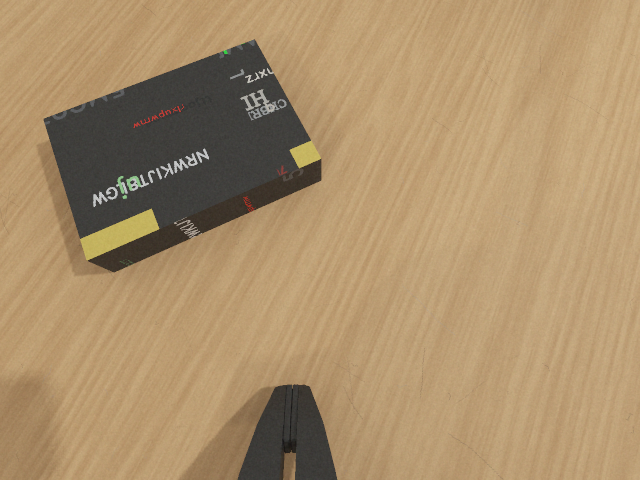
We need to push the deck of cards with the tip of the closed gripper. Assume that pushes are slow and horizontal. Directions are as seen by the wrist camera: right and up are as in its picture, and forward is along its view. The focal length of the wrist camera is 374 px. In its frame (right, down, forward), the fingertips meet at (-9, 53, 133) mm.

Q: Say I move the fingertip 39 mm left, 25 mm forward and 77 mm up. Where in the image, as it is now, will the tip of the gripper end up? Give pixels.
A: (205, 182)

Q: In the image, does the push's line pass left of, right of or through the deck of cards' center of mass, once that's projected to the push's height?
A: Through it

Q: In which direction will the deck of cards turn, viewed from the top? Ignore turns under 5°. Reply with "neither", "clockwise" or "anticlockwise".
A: neither

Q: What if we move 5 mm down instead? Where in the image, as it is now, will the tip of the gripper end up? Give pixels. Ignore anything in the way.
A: (293, 404)
